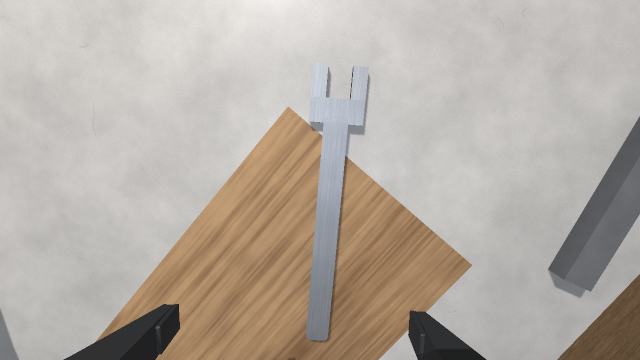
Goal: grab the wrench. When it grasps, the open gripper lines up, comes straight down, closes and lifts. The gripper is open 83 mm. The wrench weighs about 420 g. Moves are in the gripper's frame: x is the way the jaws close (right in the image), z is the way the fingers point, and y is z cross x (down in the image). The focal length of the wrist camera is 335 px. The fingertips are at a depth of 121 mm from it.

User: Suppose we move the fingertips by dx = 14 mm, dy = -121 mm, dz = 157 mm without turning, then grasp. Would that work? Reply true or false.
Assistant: false

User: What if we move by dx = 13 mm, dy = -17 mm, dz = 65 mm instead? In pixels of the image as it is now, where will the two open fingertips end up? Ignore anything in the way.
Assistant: (253, 220) and (405, 224)

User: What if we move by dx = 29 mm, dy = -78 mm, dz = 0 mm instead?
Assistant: (258, 99) and (515, 104)

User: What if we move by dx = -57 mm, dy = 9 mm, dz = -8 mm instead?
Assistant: (6, 348) and (245, 355)

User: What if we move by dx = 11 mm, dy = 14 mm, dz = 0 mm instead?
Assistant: (210, 352) and (436, 359)

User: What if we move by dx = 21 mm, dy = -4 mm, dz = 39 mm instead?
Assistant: (258, 264) and (434, 268)

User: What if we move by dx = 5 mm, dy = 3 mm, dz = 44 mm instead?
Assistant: (228, 271) and (397, 276)

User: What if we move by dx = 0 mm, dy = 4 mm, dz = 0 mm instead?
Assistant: (180, 325) and (408, 331)
